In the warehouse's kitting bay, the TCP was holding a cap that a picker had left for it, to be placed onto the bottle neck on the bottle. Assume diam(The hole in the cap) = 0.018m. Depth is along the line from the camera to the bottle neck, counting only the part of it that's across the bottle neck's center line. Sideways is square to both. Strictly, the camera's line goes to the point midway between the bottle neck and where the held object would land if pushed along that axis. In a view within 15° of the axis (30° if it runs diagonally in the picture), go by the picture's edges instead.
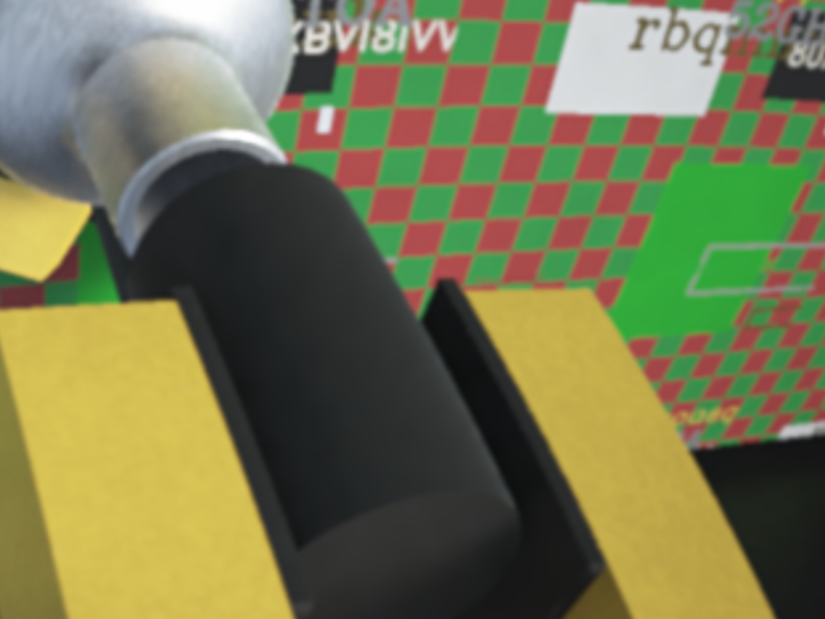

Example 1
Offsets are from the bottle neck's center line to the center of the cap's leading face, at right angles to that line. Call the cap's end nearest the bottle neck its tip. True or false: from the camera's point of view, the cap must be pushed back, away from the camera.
True
